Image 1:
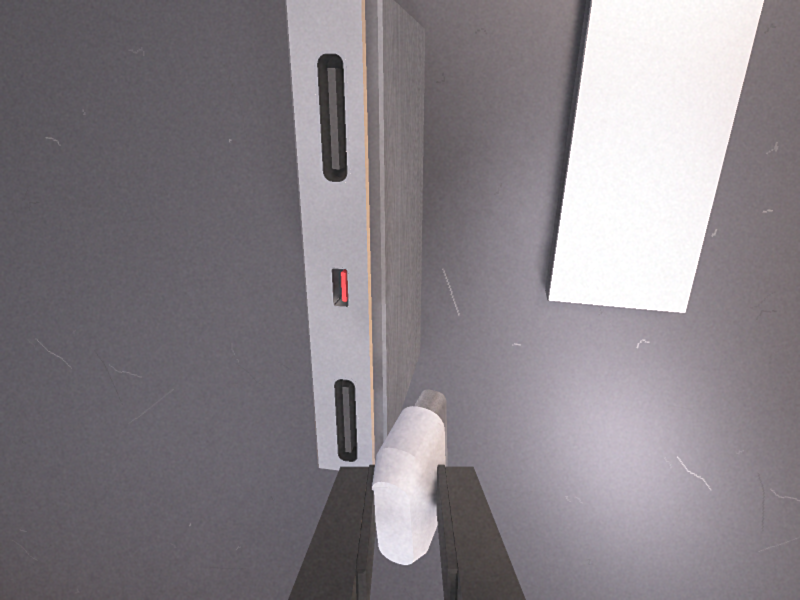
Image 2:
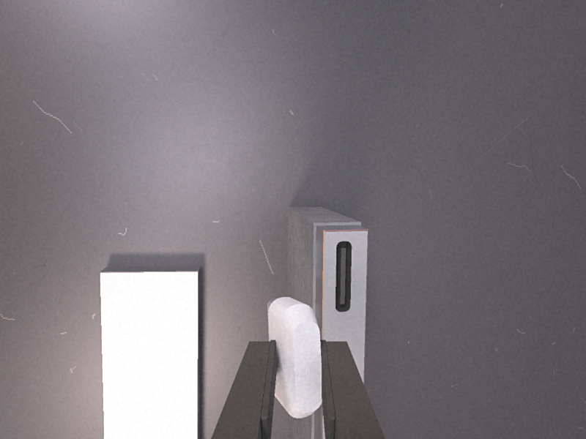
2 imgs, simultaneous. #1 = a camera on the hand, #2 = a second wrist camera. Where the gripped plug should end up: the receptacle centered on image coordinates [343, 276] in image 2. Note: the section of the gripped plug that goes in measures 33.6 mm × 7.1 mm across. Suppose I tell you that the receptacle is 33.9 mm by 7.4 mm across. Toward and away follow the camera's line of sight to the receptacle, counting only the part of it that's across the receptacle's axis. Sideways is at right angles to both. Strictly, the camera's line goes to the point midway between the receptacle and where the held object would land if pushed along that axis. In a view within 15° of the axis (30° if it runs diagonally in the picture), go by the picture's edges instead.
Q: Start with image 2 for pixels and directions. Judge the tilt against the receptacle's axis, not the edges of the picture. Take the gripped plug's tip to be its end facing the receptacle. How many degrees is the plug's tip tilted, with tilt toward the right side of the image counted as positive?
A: -15°
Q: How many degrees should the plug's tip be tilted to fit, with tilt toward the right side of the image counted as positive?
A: 15°
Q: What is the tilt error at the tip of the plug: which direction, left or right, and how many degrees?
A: Left, 15°
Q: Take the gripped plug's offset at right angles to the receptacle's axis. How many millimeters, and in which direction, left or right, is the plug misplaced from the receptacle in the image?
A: 37.9 mm, left
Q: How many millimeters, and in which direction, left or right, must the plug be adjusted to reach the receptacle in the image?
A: 37.9 mm, right
